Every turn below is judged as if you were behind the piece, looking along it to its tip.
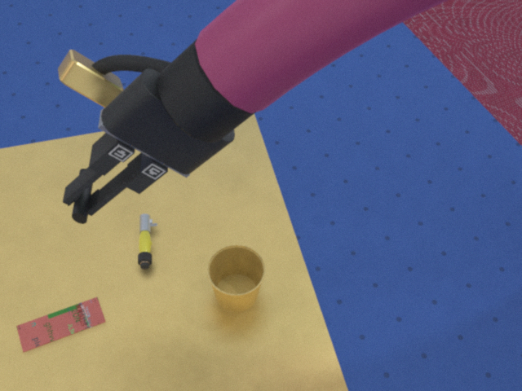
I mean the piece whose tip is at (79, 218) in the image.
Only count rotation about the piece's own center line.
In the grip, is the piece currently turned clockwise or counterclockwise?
Counterclockwise
